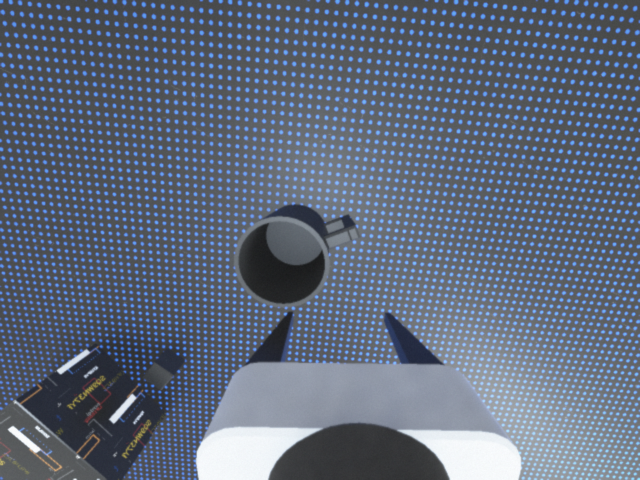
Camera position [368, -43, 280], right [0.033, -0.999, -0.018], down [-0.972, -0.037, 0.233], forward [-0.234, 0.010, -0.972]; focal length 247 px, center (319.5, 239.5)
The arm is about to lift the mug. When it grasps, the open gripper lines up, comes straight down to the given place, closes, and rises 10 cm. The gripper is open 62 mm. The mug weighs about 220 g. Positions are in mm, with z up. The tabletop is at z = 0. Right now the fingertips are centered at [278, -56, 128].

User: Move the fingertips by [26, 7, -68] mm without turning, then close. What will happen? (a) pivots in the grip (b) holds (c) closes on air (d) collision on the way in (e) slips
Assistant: b
